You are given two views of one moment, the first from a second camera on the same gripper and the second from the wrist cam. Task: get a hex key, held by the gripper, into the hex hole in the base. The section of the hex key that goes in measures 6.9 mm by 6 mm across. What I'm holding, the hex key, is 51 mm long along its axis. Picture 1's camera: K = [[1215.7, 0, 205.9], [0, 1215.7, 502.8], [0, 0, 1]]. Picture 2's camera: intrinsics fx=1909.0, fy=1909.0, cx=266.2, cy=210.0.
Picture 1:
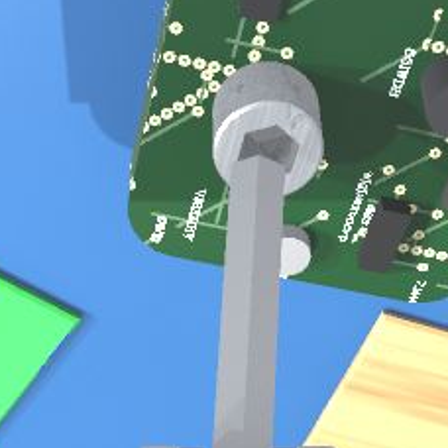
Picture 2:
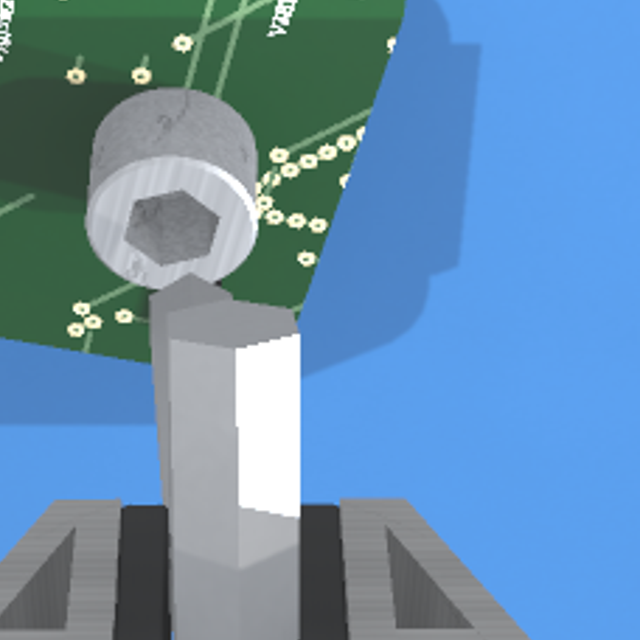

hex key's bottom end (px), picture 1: (257, 171)
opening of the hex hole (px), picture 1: (268, 153)
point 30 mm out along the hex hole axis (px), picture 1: (279, 317)
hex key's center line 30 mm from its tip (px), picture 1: (244, 414)
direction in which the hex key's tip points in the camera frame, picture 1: [0.06, -0.94, 0.35]
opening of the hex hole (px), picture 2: (171, 228)
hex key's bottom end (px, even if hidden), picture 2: (190, 315)
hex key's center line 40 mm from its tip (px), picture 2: (225, 568)
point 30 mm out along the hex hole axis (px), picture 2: (160, 524)
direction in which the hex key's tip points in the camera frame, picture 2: [-0.08, -0.29, 0.95]
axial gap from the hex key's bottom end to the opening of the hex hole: 7.3 mm
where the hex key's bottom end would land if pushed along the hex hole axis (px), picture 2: (192, 252)
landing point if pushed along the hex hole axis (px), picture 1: (256, 135)
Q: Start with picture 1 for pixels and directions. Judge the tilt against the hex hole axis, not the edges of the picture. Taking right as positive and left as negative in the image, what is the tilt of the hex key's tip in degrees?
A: 6°
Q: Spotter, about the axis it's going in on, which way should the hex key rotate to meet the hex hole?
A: Clockwise
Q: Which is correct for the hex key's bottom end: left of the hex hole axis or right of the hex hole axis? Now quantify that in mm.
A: left, 1.3 mm
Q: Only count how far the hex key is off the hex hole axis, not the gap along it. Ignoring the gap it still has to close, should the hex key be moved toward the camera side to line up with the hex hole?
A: No
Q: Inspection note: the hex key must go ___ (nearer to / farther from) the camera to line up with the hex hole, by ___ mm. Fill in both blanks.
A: Farther from, 2.4 mm
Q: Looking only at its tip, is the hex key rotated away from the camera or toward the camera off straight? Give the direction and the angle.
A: Toward the camera, 21°
